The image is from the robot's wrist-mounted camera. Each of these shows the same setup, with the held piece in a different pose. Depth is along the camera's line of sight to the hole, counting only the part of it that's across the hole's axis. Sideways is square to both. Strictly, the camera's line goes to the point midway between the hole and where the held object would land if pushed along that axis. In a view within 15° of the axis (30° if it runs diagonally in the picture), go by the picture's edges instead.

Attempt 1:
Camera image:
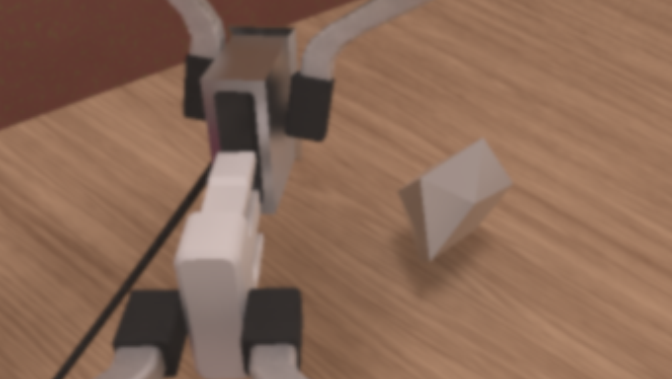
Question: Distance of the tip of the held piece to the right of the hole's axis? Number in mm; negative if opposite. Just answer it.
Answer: 4.6
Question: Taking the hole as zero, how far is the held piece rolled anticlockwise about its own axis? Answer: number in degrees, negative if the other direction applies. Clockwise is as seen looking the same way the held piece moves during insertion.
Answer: 0
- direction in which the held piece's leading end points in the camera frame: [-0.03, -0.64, 0.77]
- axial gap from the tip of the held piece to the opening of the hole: 1.6 mm

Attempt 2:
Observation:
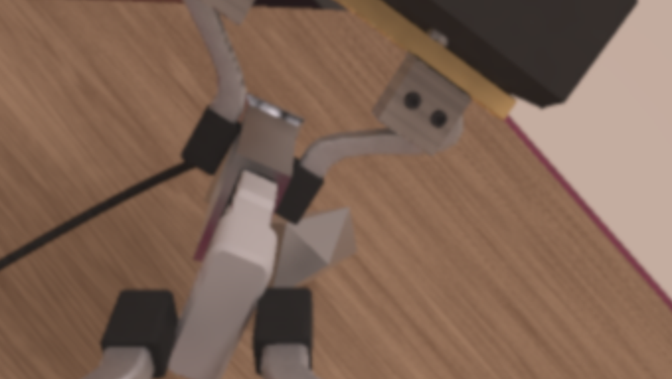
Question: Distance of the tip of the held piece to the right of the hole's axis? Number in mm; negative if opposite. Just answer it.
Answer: 0.4
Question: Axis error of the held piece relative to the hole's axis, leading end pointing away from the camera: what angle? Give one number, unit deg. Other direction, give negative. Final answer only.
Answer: 5
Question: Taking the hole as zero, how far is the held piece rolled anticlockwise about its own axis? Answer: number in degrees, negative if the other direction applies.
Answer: 0
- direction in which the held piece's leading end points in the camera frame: [-0.04, -0.54, 0.84]
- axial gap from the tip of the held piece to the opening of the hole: 4.1 mm

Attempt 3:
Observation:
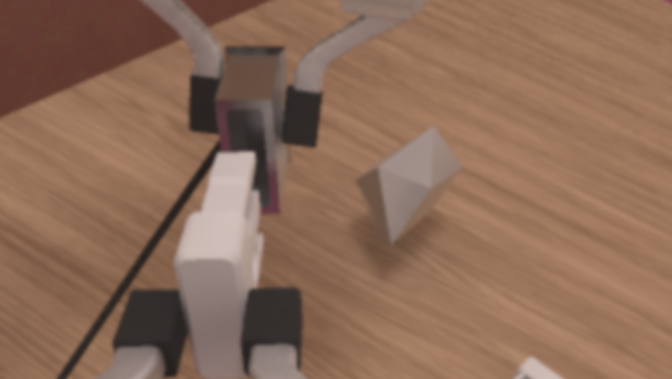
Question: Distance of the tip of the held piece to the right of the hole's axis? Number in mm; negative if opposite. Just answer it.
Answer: 0.0
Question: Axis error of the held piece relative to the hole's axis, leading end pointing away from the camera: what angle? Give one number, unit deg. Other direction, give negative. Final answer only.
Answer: 0
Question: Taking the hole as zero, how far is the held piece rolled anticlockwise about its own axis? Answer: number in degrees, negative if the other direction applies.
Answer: 0
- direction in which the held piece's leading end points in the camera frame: [-0.03, -0.64, 0.77]
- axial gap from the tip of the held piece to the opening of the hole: 19.1 mm

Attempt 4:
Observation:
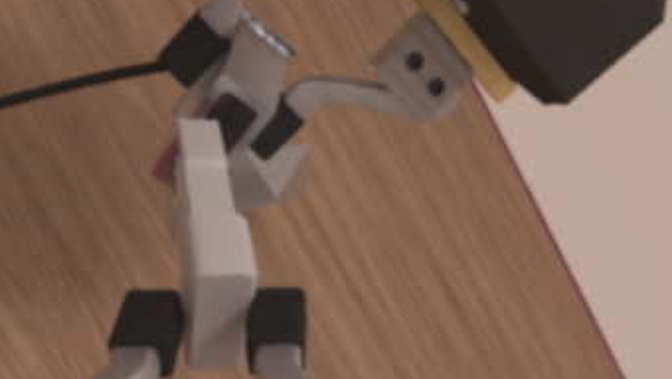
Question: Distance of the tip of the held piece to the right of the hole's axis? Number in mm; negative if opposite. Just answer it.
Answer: -1.6
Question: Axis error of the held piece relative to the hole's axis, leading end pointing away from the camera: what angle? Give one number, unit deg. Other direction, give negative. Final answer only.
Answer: -4
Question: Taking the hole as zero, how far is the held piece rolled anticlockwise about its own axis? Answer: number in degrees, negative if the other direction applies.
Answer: 27
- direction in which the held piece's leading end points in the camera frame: [-0.23, -0.79, 0.56]
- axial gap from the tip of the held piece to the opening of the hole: 6.3 mm

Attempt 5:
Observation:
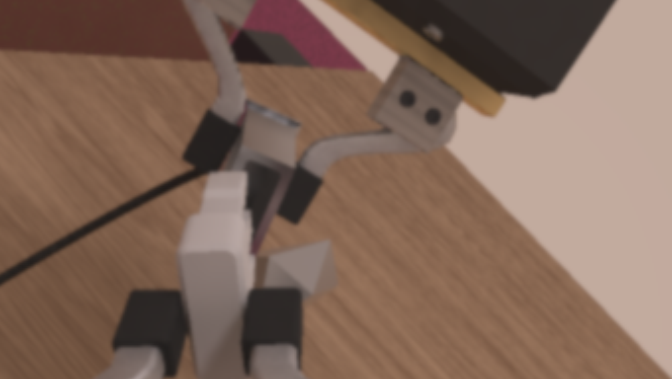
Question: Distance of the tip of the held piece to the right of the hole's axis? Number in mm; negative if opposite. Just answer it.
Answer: -2.5
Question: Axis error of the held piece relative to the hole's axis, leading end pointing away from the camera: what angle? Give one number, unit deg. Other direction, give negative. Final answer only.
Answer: 0
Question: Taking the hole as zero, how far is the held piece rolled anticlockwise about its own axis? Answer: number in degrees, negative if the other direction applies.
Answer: 26
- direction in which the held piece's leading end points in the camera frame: [-0.09, -0.54, 0.84]
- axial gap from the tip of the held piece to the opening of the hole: 6.6 mm

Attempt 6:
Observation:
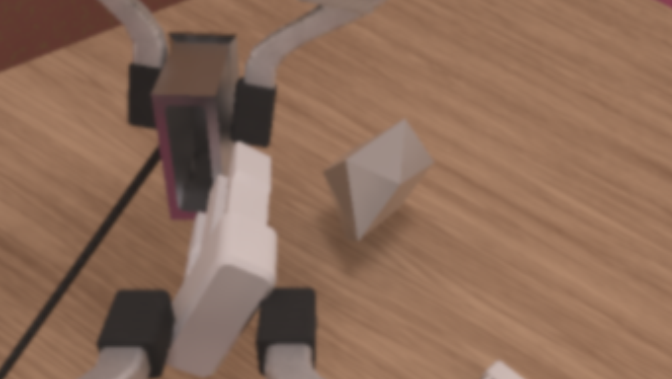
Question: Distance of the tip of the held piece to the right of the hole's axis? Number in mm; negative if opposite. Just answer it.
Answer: 9.8
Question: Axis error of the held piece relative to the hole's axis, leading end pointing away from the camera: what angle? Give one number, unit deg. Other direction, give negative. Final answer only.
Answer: -2
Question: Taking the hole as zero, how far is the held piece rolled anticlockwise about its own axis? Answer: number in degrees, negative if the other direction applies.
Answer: -29
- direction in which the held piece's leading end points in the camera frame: [-0.06, -0.69, 0.72]
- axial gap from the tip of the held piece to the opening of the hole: 4.9 mm
